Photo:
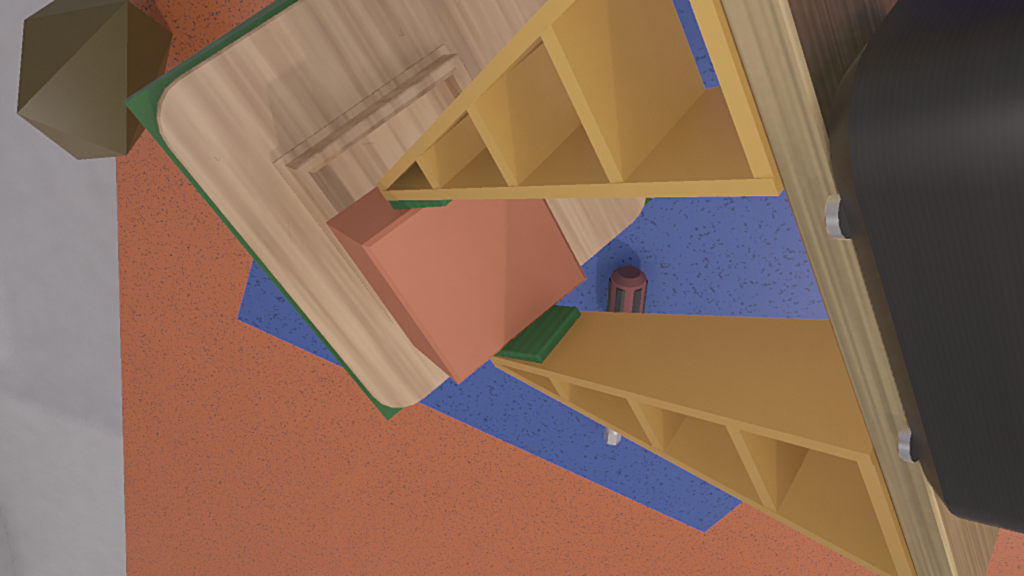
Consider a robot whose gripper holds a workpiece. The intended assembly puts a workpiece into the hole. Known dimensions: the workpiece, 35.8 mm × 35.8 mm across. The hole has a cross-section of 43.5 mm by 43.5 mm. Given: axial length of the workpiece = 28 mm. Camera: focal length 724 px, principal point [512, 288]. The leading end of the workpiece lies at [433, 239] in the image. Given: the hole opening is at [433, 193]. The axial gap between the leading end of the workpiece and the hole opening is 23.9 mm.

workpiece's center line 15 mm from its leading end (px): [460, 251]
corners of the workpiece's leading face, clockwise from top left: [330, 222], [454, 134], [522, 253], [413, 339]
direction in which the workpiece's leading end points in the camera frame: [-0.47, -0.24, 0.85]
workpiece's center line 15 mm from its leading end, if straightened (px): [460, 251]
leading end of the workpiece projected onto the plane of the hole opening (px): [398, 222]

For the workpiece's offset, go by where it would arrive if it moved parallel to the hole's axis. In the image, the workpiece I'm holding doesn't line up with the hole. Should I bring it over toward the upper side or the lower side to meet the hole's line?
upper

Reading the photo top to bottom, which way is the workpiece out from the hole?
Toward the bottom

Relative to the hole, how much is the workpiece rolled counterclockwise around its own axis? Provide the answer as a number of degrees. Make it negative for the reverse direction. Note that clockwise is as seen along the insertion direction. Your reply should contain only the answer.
-1

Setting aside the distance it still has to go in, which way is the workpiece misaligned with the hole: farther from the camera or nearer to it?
Nearer

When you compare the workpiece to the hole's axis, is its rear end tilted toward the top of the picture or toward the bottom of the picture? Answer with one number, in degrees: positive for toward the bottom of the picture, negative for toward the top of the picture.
0

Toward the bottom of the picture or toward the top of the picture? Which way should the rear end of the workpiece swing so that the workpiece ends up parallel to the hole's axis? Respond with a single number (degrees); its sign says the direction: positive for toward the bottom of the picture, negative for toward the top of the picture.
0
